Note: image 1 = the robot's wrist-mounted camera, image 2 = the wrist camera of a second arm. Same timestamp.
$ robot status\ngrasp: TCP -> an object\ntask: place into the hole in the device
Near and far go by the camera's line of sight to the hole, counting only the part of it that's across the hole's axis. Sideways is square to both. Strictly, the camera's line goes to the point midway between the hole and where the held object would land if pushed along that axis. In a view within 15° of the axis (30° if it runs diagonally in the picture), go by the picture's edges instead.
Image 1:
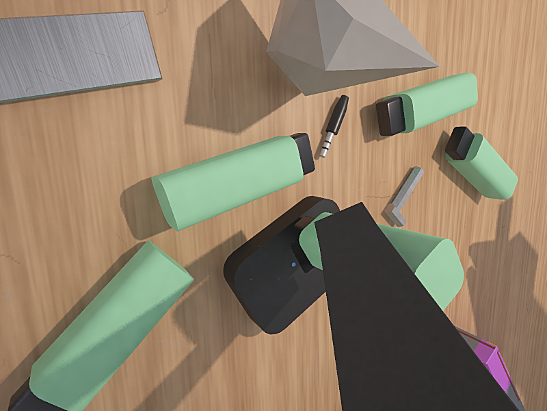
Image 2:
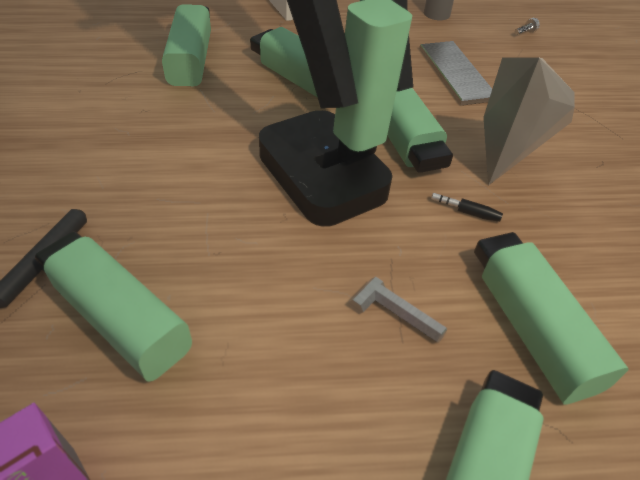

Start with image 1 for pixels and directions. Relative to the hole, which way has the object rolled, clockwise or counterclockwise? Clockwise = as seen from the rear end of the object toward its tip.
counterclockwise
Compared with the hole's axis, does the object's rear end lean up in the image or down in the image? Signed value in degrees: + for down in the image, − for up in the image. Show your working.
Tip at (307, 235)
50 mm back along its center line: (387, 261)
If it were straight, that would be at (388, 265)
The difference has a component of 3.3 px up in the image
At about 2.74 px/mm, that's 3.3 / 2.74 = 1.2 mm
Its rear end leans asin(1.2 / 50) = 1° that way, so its tip points down in the image
Answer: -1
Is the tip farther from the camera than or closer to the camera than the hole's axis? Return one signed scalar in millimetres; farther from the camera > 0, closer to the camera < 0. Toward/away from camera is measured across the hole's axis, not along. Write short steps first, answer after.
Image 1: tip at (307, 235), hole at (305, 254)
Image 2: tip at (356, 153), hole at (334, 157)
Let g be the gap along the axis, d the offset away from image 1's camera, and s the offset downward in image 1
s ≈ -9.4 mm
In image 1 it looks -2.8 mm out along the axis: 0.64 g + 0.77 d + 0.03 s = -2.8
In image 2 it looks 2.7 mm out along the axis: 0.77 g - 0.6 d + 0.23 s = 2.7
Solving: g = 2.3 mm, d = -5.2 mm
Answer: -5.2
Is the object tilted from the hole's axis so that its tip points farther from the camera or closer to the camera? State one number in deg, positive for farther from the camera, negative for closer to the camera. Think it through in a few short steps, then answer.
If it were straight, the object would be seen about 39° from end-on
It's seen about 37° from end-on
Its rear end leans 39 - 37 = 2° closer to the camera, so its tip points farther from the camera
Answer: 2
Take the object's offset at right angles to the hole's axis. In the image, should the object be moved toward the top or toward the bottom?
Bottom
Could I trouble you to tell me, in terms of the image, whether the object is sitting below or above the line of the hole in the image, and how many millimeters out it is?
Above, 9.4 mm
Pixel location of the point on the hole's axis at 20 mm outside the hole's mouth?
(330, 266)
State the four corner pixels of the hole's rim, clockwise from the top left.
(290, 245), (304, 233), (318, 263), (305, 275)
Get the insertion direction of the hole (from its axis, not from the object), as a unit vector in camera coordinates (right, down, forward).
[-0.51, -0.15, 0.85]
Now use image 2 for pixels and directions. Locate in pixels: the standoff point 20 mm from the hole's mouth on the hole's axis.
(337, 123)
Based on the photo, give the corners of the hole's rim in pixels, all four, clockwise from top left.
(312, 157), (346, 145), (356, 156), (322, 168)
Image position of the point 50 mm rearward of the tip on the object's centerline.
(371, 60)
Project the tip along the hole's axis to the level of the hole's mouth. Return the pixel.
(356, 156)
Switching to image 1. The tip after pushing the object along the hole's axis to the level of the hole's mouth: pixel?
(304, 234)
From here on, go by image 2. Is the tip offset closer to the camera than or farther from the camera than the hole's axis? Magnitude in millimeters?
farther, 1.7 mm
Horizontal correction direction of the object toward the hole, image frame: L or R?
L
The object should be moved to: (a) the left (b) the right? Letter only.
a
